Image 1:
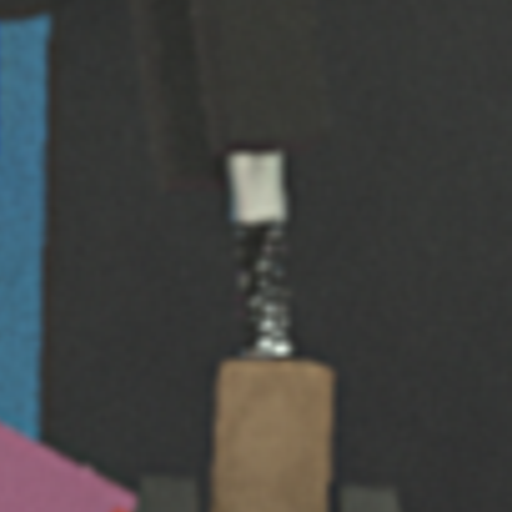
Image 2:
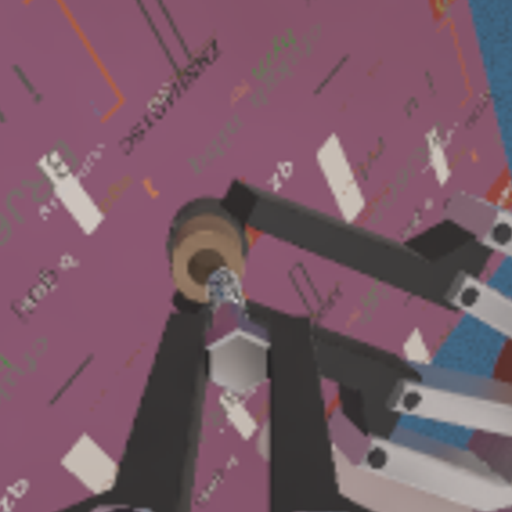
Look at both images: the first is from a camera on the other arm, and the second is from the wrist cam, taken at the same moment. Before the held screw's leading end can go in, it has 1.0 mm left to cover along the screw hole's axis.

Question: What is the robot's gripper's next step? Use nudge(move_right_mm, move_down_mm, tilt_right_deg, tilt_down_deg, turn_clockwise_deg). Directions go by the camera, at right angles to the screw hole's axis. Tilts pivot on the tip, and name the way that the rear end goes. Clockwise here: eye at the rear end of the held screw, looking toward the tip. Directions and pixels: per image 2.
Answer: nudge(-2.8, -2.6, -4, -9, 0)
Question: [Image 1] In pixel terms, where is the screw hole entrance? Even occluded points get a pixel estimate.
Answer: (276, 367)
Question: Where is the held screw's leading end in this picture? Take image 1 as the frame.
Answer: (266, 354)
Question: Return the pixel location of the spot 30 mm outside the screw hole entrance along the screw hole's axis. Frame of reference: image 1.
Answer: (290, 113)
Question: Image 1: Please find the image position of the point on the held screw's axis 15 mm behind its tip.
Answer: (258, 220)
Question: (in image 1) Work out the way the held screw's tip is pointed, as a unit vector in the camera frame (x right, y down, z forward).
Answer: [0.07, 1.00, 0.01]
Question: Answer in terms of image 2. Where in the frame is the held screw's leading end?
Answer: (223, 283)
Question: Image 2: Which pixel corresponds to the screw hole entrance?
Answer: (207, 267)
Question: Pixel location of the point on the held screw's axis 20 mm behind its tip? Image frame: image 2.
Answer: (232, 332)
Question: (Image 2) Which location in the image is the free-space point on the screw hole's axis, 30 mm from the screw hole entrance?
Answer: (205, 310)
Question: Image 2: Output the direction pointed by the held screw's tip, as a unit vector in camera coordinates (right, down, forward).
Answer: [-0.08, -0.30, 0.95]
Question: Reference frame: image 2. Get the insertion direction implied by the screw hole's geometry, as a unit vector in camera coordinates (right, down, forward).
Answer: [-0.02, -0.14, 0.99]
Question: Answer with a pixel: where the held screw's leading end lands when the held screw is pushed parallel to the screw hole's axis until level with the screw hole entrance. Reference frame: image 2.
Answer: (223, 282)
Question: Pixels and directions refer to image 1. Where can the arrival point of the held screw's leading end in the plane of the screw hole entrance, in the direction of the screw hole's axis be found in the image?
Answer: (266, 363)
